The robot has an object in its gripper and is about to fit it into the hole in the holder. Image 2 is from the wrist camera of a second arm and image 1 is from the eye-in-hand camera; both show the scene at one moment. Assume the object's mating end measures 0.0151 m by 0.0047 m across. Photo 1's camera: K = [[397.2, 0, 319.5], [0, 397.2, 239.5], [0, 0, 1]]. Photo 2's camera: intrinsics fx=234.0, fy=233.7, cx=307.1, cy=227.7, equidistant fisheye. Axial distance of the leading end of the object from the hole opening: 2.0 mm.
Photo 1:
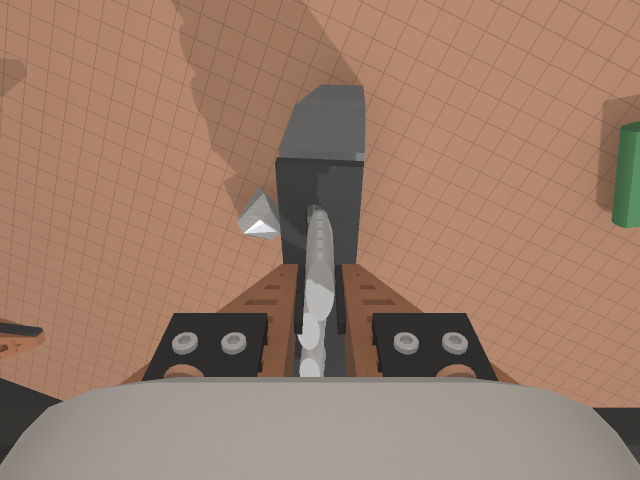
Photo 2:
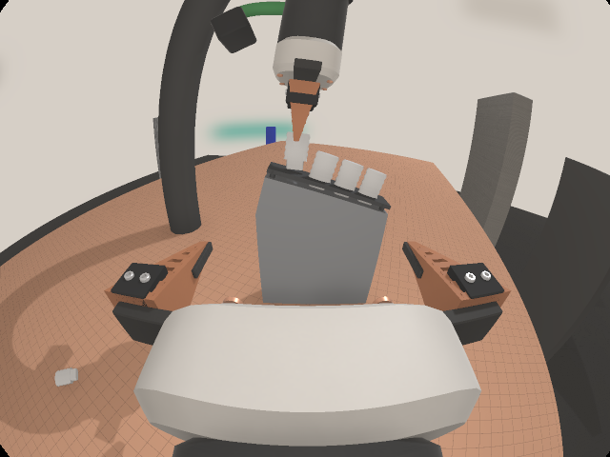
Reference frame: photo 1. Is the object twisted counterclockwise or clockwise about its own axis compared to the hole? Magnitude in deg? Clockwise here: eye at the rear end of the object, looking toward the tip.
0°
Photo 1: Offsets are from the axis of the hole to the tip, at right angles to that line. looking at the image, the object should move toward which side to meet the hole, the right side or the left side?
the left side
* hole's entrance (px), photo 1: [315, 225]
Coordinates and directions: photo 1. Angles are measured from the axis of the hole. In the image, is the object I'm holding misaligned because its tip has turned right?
No
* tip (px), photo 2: [294, 169]
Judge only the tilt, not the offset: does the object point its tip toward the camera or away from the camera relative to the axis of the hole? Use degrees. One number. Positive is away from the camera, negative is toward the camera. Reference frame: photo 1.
10
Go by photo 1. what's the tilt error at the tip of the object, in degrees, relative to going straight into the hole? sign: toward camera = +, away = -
-10°
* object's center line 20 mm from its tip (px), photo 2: [297, 146]
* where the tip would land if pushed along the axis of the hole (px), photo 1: [320, 225]
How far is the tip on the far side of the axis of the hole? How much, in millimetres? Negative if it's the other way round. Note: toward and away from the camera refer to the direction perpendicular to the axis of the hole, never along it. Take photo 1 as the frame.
-0.3
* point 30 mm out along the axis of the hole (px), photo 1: [304, 294]
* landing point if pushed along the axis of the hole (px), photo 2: [293, 171]
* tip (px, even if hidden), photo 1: [319, 229]
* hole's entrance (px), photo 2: [293, 171]
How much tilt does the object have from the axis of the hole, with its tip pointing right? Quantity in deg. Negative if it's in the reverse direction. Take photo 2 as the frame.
10
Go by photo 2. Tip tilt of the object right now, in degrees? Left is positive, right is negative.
-10°
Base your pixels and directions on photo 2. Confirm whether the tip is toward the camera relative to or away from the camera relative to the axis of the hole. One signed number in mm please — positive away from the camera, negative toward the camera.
1.6
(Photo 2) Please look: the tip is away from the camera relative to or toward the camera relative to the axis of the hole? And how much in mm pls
away, 1.6 mm
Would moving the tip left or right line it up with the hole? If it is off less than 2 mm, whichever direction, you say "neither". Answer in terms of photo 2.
neither
